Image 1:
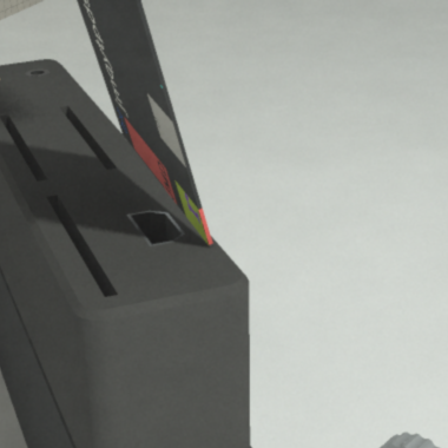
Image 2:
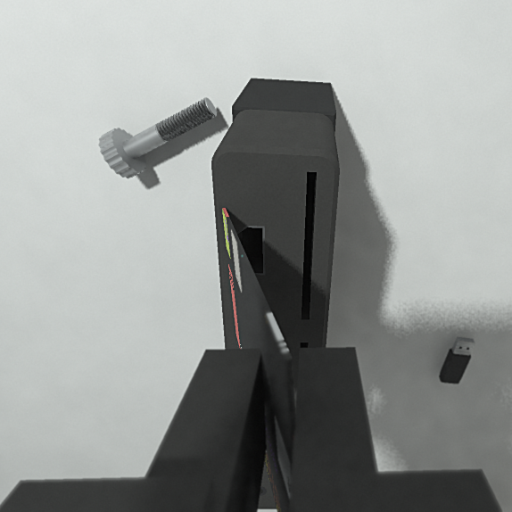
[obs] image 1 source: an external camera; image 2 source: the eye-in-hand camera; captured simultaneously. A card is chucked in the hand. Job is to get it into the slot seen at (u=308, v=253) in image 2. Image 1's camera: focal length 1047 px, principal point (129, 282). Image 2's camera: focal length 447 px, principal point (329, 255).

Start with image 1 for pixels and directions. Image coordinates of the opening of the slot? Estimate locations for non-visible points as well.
(78, 240)

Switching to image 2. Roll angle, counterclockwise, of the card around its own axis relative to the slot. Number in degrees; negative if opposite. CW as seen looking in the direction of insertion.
+3

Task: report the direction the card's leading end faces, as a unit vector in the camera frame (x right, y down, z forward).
[-0.31, -0.34, 0.89]

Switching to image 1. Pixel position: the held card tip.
(164, 186)

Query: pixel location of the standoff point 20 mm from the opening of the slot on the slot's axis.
(71, 158)

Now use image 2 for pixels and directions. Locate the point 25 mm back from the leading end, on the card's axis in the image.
(243, 322)

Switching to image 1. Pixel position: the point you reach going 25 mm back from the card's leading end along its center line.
(137, 101)

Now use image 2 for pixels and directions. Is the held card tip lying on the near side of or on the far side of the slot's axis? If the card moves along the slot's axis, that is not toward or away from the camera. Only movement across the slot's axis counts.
Far side

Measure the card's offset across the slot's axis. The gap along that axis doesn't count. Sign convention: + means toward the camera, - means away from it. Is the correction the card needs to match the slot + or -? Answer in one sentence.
The correction is +.

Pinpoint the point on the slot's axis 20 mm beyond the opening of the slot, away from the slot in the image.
(307, 288)

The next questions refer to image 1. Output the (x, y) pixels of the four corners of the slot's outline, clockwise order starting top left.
(46, 196), (57, 194), (118, 294), (104, 297)

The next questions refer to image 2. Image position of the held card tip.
(232, 286)

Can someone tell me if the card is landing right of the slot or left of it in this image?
It's landing left of it.

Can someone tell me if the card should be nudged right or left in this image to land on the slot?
It should be nudged right.

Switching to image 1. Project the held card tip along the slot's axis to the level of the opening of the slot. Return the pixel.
(165, 204)

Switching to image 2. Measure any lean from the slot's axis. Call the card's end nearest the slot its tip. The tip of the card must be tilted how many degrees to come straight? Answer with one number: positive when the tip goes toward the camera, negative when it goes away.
+13°

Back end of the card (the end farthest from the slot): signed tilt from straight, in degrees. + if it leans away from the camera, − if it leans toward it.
-13°

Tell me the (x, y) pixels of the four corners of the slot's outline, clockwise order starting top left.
(307, 171), (316, 172), (309, 319), (301, 319)

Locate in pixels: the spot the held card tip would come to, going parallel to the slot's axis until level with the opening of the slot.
(234, 278)

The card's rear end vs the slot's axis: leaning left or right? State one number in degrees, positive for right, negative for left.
+14

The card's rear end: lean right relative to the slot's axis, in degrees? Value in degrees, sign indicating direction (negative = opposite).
+14

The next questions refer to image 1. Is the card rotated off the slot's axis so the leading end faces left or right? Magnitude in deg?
13° right

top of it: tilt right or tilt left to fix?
right
